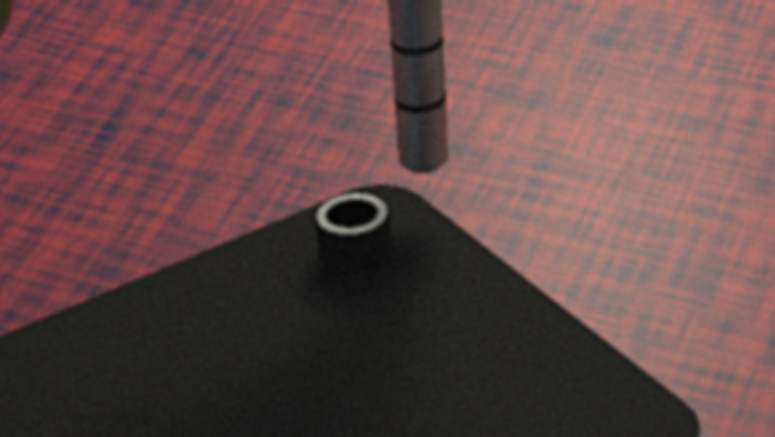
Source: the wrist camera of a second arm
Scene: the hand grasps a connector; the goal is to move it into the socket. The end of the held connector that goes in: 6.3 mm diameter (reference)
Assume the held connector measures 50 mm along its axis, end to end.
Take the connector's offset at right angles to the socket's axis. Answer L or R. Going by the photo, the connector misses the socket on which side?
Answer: R
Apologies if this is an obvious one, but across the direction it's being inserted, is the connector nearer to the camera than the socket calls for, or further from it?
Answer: further
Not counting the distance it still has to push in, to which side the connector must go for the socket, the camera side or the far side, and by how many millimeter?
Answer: To the camera side, 8 mm.
